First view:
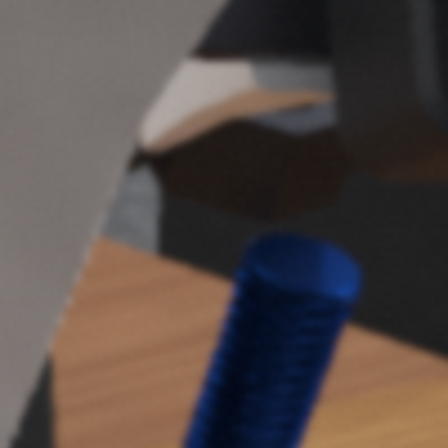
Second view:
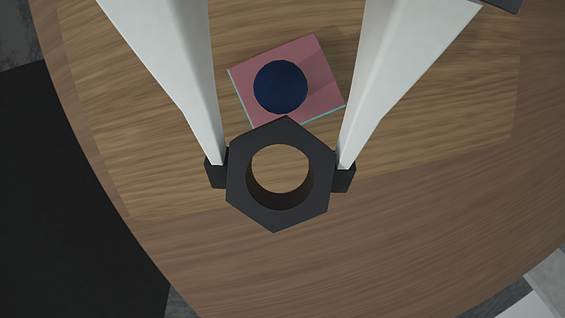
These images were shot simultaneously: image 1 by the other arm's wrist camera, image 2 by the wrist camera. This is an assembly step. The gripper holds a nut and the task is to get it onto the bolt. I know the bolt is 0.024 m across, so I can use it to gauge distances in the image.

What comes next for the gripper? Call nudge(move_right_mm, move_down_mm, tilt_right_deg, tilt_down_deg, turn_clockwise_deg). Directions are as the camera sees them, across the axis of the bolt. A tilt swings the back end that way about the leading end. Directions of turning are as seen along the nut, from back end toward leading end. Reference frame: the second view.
nudge(0.1, -33.9, 0, 0, 0)
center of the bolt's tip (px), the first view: (304, 261)
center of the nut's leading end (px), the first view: (232, 172)
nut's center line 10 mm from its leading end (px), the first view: (245, 129)
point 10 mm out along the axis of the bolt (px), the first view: (319, 216)
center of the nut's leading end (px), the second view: (280, 165)
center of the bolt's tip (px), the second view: (280, 86)
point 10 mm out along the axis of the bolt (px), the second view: (280, 85)
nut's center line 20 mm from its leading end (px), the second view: (279, 178)
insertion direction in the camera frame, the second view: [0.00, -0.20, 0.98]
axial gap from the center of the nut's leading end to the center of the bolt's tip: 1.1 mm
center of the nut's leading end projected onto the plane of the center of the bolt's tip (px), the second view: (280, 165)
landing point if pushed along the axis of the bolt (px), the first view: (230, 176)
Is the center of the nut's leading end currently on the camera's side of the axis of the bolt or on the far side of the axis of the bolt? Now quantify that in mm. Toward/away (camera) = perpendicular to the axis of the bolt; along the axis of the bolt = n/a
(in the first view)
far side, 28.0 mm
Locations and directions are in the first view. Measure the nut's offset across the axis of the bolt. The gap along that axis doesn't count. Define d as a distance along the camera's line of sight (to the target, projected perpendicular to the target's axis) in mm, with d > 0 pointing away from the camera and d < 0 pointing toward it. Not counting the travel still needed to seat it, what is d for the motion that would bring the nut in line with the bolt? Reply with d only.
-28.0
